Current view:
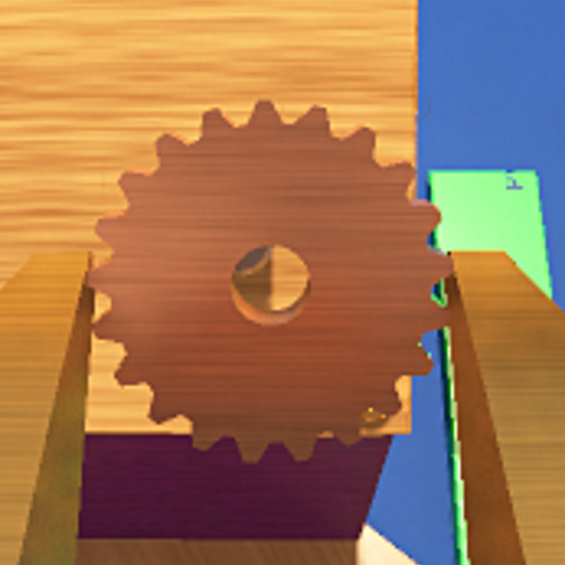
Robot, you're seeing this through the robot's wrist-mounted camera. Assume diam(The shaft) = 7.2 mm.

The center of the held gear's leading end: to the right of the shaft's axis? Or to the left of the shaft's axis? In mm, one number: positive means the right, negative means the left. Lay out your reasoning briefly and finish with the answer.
Leading end at (270, 273), shaft at (238, 241)
Gap along the axis ≈ 3.2 mm
Pushed straight on, it lands at (270, 269)
Its miss has a component of 31.6 px to the right
Scale that way ≈ 9.91 px/mm
Offset = 31.6 / 9.91 = 3.2 mm
So: +3.2
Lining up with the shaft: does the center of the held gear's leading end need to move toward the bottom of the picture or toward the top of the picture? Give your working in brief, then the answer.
Leading end at (270, 273), shaft at (238, 241)
Gap along the axis ≈ 3.2 mm
Pushed straight on, it lands at (270, 269)
Its miss has a component of 28.4 px toward the bottom of the picture
Scale that way ≈ 9.84 px/mm
Offset = 28.4 / 9.84 = 2.9 mm
So: up
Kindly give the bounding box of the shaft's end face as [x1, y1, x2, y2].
[209, 212, 268, 270]
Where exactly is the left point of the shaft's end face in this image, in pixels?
(209, 241)
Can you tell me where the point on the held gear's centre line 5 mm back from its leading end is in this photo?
(270, 281)
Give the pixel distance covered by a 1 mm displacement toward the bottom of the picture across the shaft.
9.9
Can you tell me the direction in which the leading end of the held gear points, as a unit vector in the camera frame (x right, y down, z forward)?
[-0.02, -0.17, 0.98]
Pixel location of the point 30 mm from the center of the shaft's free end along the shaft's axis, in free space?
(229, 285)
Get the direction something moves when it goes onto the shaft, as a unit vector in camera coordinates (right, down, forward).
[-0.02, -0.17, 0.98]
